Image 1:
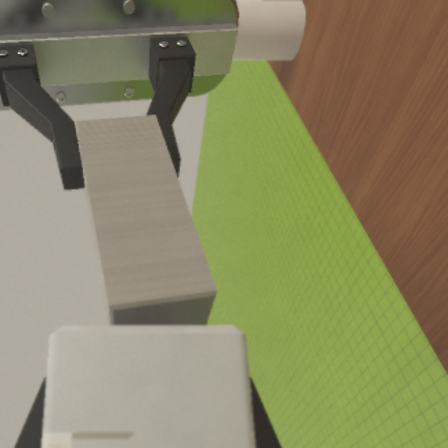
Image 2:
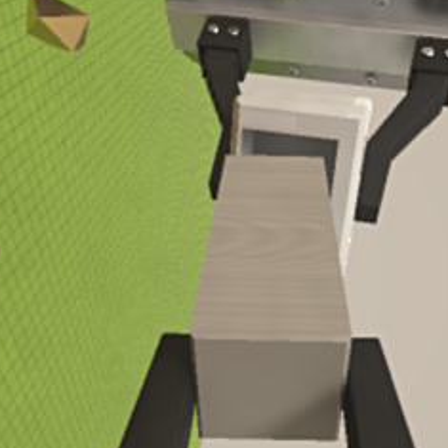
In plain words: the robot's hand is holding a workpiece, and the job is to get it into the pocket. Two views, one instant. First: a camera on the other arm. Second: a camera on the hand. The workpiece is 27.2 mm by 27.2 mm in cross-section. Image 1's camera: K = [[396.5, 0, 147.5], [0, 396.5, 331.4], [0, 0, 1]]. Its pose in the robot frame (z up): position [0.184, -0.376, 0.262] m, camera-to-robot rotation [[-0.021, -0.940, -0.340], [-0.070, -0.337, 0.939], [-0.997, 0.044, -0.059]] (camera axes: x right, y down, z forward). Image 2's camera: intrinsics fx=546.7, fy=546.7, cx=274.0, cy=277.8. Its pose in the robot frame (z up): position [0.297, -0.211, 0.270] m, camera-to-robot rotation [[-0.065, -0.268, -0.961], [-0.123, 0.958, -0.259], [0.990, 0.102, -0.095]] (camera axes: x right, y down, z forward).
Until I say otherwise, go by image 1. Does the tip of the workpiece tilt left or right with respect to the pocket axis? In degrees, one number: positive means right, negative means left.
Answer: 11.2
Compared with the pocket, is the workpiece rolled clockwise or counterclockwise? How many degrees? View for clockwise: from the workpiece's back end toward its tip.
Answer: 3.2° counterclockwise
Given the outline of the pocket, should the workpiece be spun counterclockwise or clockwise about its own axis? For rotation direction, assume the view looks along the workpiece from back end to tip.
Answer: clockwise
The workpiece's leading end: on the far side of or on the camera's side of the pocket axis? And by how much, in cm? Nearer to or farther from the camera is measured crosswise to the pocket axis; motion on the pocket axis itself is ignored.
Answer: 0.37 cm to the far side
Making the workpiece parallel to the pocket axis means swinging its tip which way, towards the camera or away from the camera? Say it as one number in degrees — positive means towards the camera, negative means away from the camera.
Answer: -12.8
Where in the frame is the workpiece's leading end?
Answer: [161, 329]
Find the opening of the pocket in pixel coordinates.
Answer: [155, 350]
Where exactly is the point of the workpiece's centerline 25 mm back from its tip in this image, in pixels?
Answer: [143, 259]
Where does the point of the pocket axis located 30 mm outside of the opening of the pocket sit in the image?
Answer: [153, 246]
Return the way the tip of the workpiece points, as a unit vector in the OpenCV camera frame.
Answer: [0.19, 0.85, -0.49]
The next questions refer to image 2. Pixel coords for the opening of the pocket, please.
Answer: [284, 182]
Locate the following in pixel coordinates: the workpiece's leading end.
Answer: [273, 198]
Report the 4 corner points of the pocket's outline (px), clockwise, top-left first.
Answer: [241, 127], [339, 139], [325, 235], [234, 221]
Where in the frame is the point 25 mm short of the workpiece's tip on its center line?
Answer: [272, 242]
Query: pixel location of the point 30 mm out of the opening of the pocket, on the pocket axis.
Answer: [265, 205]
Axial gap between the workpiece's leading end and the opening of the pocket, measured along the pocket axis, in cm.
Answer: 0.68 cm
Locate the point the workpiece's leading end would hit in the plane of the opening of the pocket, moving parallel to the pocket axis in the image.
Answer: [277, 193]
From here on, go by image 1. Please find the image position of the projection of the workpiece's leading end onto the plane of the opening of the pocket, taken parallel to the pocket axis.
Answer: [161, 353]
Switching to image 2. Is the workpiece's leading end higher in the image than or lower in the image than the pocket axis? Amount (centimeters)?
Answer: 0.34 cm lower
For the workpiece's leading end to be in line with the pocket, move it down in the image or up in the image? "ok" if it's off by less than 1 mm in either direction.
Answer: up
